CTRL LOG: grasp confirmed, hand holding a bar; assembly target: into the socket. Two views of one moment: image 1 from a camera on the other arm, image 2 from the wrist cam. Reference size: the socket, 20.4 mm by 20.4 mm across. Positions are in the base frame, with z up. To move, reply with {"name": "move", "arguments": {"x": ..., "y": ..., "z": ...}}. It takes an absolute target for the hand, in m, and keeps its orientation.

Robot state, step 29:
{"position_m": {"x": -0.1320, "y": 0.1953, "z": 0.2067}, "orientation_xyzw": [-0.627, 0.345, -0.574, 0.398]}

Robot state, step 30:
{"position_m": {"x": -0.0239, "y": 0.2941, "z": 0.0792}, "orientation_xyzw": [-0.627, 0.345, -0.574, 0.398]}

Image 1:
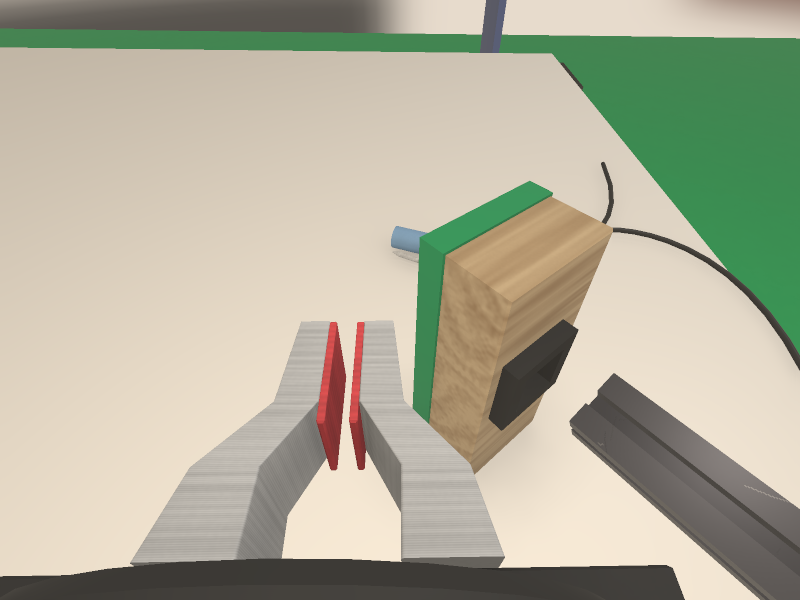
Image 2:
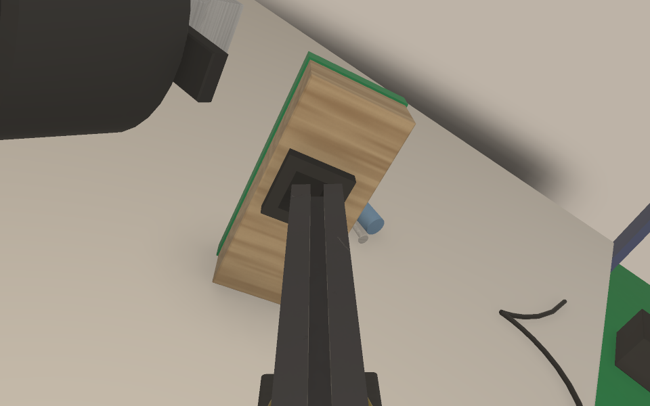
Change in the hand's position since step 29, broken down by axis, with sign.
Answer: {"x": 0.1081, "y": 0.0988, "z": -0.1275}
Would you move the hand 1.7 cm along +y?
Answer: {"name": "move", "arguments": {"x": -0.0239, "y": 0.3111, "z": 0.0792}}
